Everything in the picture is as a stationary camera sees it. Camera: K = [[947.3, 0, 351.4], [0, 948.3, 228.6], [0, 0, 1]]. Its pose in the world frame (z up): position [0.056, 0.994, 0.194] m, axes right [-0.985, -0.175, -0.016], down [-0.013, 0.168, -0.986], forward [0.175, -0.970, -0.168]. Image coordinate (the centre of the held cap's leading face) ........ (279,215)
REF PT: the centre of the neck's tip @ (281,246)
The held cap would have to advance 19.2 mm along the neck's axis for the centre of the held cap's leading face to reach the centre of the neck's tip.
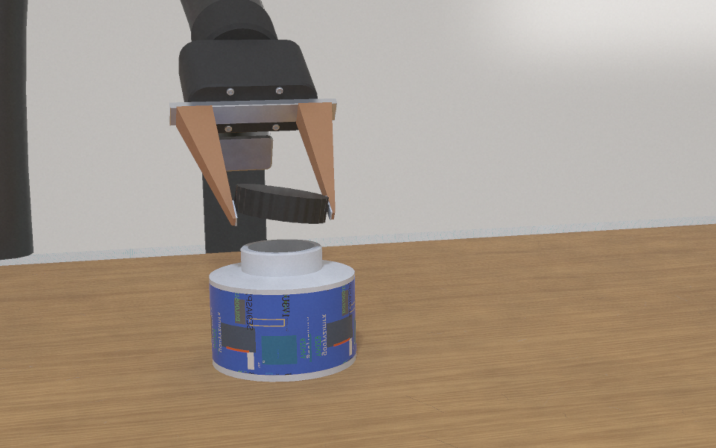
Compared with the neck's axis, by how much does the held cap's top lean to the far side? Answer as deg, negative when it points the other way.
2.2
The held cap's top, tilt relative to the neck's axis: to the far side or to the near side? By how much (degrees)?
2.2° to the far side
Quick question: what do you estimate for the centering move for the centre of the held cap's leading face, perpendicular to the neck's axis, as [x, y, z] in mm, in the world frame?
[-0.5, -0.2, 0.0]
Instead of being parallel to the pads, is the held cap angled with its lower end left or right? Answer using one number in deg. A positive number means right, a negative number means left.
-9.7
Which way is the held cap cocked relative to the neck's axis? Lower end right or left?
left
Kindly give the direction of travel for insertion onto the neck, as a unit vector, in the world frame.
[0.00, 0.00, -1.00]
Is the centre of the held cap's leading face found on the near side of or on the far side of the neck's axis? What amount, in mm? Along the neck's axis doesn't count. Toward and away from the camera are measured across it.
Unclear from this view: probably between 7.0 mm to the near side and 8.0 mm to the far side. I'd look again from closer, or from another side.
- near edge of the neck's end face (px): (281,253)
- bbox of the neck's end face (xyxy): [242, 239, 320, 253]
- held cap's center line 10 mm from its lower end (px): (281,199)
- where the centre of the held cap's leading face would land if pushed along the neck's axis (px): (280,246)
